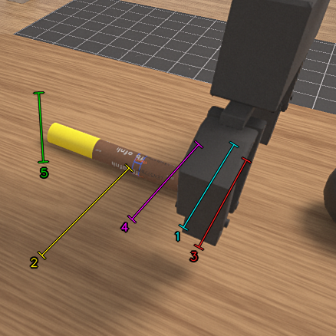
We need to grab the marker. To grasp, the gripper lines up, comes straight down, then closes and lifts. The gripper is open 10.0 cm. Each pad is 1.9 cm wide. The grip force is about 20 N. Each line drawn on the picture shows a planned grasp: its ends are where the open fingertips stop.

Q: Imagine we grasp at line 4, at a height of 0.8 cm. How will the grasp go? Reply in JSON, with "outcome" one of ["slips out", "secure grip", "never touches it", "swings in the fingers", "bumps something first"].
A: {"outcome": "secure grip"}
